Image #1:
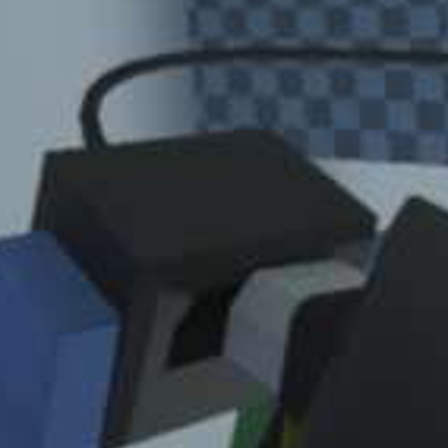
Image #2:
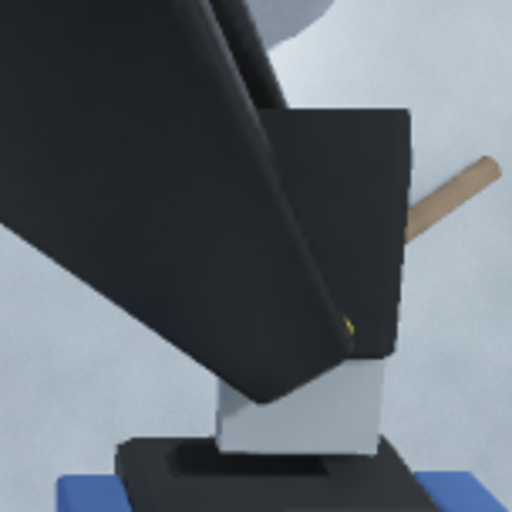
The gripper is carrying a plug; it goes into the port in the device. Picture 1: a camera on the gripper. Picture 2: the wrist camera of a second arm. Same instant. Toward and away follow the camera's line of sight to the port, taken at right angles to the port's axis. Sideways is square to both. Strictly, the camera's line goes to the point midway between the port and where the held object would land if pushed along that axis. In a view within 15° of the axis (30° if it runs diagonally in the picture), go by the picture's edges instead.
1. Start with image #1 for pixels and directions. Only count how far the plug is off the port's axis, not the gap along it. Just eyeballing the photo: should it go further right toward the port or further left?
It should go further left.
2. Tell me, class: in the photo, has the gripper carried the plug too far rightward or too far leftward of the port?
It has carried it too far rightward.
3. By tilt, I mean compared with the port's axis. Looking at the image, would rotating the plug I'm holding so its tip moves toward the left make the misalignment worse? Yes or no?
Yes
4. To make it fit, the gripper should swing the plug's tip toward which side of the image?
Right
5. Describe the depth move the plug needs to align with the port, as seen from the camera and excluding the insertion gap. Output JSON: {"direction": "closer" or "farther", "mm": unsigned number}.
{"direction": "closer", "mm": 3.8}
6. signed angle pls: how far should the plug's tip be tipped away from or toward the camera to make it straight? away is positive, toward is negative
-8.0°
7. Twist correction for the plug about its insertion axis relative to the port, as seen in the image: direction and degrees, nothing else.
counterclockwise 4.4°
